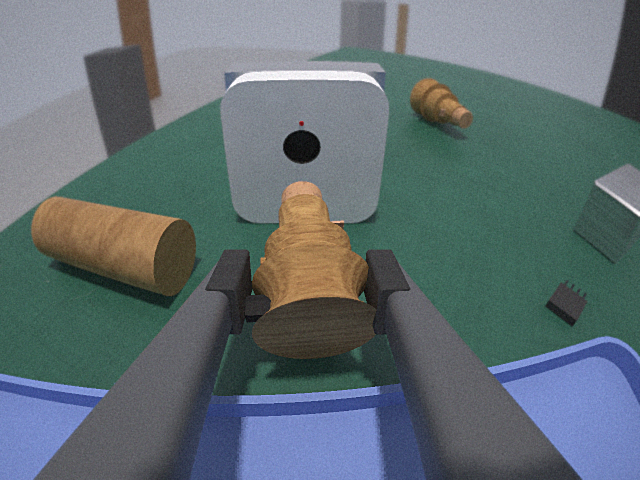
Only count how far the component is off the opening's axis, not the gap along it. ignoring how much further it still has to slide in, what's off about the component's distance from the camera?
it's too far
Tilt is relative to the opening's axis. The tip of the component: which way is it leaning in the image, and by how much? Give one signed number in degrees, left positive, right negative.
5°
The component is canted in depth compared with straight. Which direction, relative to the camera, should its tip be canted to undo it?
Away from the camera
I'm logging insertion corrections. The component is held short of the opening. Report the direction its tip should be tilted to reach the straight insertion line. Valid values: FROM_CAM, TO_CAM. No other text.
FROM_CAM
